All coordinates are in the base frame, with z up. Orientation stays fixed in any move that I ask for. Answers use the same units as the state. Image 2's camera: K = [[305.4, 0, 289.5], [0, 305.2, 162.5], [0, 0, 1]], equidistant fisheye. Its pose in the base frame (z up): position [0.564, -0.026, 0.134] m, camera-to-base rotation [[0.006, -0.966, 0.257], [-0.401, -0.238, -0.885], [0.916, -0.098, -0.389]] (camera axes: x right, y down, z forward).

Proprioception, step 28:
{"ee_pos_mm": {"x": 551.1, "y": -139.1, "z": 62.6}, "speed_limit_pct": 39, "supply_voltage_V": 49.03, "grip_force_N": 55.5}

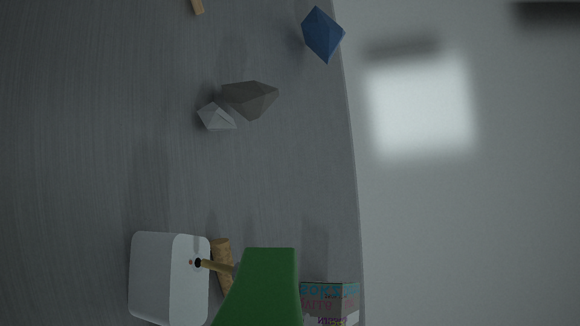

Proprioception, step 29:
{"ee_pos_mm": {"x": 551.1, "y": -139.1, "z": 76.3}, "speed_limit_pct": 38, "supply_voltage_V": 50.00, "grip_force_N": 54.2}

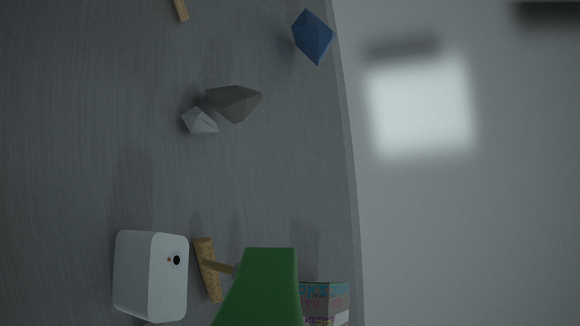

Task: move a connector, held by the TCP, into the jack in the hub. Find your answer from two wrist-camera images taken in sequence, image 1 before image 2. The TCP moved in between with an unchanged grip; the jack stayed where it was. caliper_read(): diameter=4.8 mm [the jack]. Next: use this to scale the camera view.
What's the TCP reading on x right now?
551.1 mm
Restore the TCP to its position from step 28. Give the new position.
{"x": 551.1, "y": -139.1, "z": 62.6}
